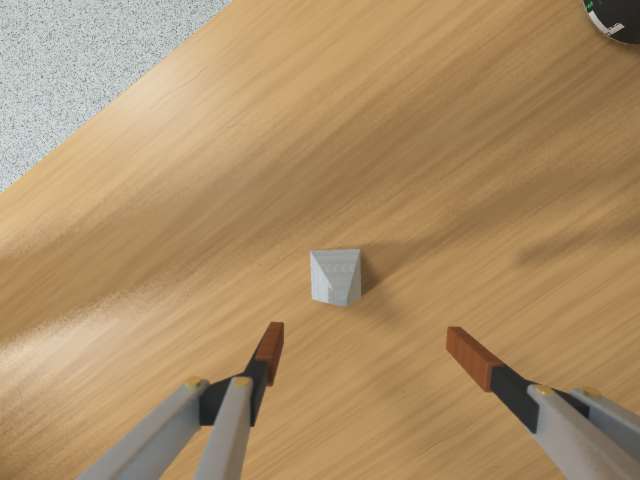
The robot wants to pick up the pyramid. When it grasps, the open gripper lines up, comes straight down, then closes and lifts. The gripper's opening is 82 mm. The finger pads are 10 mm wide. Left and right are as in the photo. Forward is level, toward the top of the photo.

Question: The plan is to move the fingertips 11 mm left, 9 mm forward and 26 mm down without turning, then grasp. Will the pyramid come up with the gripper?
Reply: Yes.
